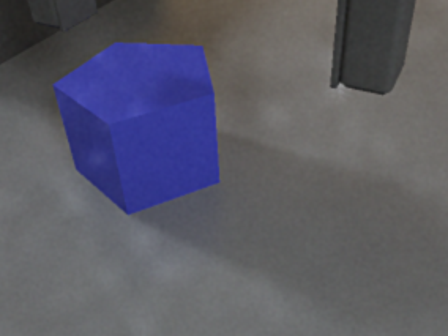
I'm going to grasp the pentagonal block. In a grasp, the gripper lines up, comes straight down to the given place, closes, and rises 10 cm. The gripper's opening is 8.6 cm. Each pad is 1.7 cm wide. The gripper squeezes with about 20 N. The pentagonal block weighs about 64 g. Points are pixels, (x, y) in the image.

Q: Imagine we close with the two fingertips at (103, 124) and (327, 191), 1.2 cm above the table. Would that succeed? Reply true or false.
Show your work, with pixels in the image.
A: Way in: a finger hits the pentagonal block at (103, 56).
Answer: false
